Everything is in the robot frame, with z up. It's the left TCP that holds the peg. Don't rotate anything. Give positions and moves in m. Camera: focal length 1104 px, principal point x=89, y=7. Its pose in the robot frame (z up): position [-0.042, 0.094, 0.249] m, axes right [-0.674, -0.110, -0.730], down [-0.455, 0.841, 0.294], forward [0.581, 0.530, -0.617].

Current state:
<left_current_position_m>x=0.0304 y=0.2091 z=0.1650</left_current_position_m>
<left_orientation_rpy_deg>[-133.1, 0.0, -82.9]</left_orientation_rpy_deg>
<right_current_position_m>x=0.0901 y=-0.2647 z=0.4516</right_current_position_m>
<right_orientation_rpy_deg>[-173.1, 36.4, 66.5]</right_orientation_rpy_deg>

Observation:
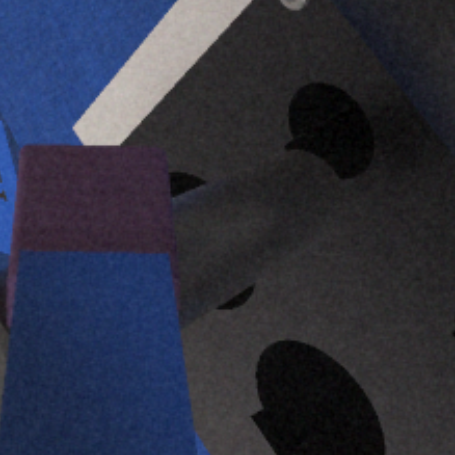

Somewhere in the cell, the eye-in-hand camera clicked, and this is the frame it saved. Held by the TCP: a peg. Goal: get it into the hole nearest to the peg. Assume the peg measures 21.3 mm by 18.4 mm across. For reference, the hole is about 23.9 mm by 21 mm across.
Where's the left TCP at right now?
x=0.0304 y=0.2091 z=0.1650

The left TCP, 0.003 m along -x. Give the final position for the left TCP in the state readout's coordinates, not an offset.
x=0.0274 y=0.2091 z=0.1650

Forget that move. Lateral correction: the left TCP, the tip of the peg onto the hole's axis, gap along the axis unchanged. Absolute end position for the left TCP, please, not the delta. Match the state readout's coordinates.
x=0.0350 y=0.2021 z=0.1650

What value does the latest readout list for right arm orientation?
[-173.1, 36.4, 66.5]
